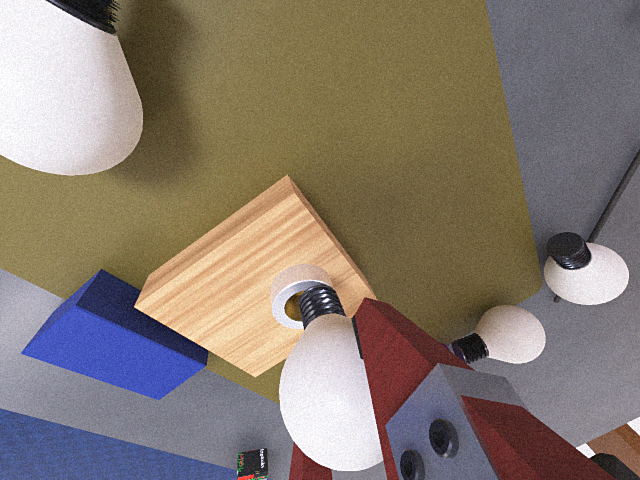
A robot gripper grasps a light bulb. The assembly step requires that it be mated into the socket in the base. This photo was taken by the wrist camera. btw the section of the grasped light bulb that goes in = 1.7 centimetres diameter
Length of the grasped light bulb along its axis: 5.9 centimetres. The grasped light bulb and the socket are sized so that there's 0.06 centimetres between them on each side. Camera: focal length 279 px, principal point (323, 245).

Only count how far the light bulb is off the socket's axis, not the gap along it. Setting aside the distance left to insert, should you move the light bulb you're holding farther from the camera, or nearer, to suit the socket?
Farther
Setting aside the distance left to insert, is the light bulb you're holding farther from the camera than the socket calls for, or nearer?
Nearer
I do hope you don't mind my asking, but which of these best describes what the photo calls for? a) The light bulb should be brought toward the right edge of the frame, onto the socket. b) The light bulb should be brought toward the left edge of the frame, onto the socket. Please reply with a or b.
b
